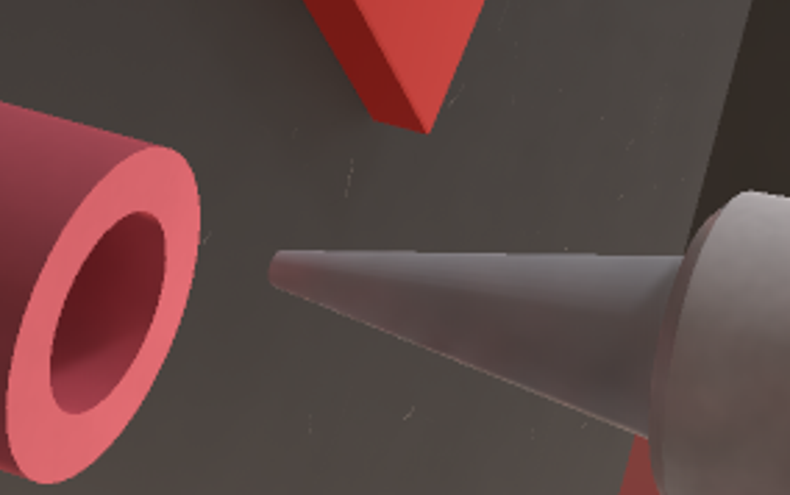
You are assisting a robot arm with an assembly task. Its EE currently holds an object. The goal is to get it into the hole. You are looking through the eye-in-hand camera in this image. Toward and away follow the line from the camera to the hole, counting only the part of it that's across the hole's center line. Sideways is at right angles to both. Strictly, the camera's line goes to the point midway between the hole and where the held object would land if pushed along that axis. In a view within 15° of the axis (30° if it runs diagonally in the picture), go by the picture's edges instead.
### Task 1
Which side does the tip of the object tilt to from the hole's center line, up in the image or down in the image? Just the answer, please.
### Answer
down
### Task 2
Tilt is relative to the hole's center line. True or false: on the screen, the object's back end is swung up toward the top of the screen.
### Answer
True
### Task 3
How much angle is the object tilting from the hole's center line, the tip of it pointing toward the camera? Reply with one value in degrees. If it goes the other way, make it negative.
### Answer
-7.6
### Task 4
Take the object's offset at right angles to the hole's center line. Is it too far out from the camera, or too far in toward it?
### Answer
Too far out from the camera, 2.8 mm.
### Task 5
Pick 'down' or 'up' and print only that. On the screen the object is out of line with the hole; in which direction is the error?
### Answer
up
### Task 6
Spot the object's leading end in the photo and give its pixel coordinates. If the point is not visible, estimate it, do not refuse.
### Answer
(278, 268)
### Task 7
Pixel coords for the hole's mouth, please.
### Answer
(110, 311)
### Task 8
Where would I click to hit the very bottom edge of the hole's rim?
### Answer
(71, 414)
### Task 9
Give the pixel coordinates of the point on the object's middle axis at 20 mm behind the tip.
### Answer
(697, 352)
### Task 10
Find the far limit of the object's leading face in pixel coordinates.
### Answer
(286, 270)
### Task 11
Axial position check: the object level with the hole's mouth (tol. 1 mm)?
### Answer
no
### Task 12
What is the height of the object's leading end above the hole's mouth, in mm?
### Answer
5.5 mm
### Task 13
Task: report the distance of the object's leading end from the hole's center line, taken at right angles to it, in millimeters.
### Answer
4.6 mm
